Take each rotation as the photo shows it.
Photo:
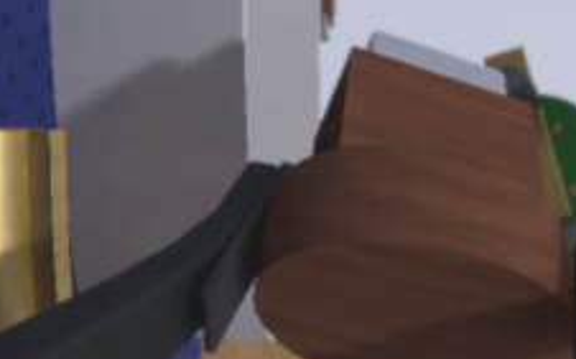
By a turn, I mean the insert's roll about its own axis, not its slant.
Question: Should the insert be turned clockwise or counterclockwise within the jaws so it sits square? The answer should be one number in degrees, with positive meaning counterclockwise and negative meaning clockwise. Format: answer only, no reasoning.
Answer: 18
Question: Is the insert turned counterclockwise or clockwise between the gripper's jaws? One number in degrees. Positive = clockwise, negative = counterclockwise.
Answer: 18
